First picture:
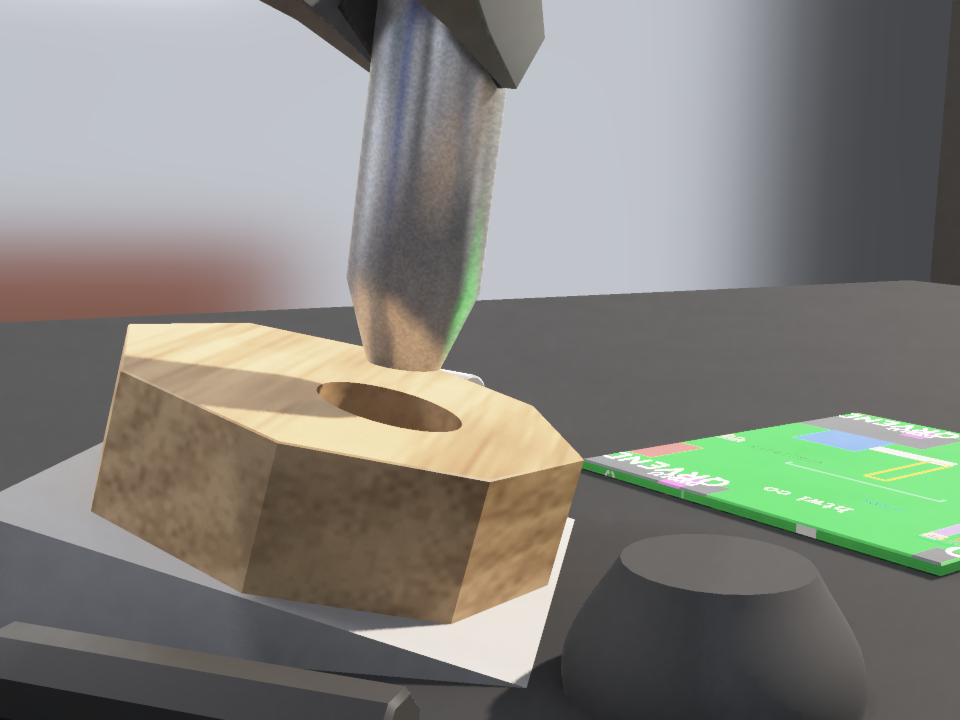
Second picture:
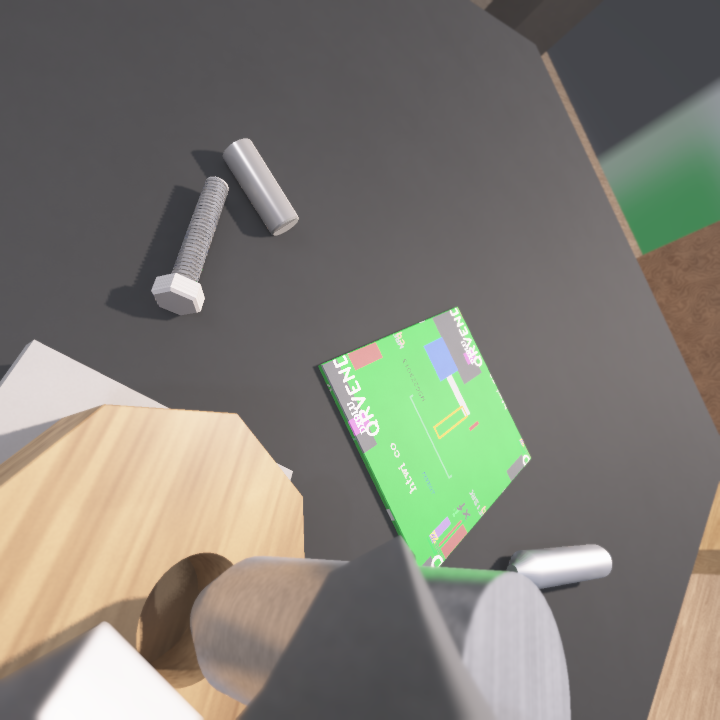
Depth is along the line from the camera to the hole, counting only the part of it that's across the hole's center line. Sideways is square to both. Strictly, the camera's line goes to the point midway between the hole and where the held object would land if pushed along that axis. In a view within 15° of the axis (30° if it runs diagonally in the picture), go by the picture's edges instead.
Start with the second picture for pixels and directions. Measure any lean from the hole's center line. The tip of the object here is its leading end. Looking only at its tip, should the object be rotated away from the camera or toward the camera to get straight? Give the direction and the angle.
Toward the camera, 7°
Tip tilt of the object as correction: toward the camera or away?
As correction, the tip should be tilted 7° toward the camera.
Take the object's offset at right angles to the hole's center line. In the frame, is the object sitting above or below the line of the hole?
Above
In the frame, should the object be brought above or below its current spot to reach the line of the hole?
Below
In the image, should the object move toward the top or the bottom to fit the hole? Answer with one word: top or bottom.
bottom
